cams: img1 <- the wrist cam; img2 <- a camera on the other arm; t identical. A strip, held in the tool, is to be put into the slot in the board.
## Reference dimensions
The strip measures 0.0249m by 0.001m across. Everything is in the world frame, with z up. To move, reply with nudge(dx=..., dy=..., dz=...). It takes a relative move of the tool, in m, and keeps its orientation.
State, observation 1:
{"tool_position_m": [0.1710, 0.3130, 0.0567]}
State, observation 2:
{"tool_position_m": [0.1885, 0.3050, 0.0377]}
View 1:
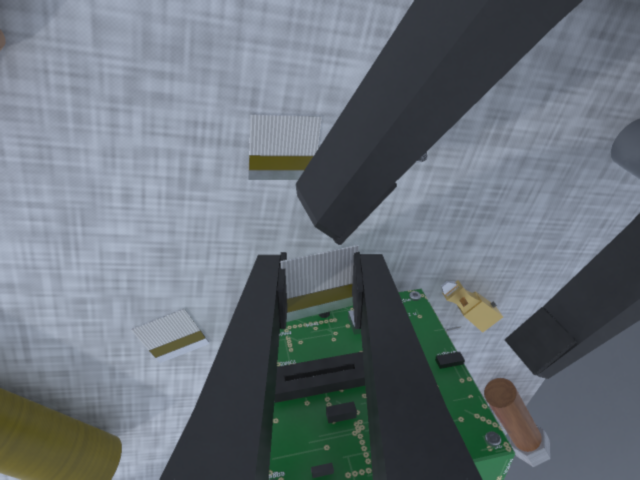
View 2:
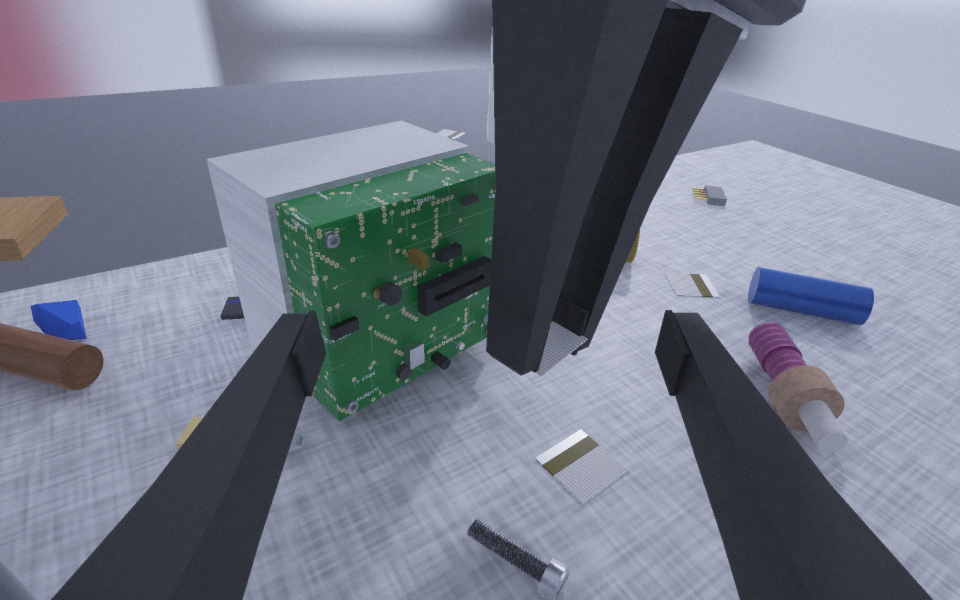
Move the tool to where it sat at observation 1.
nudge(dx=-0.0175, dy=0.0080, dz=0.0190)
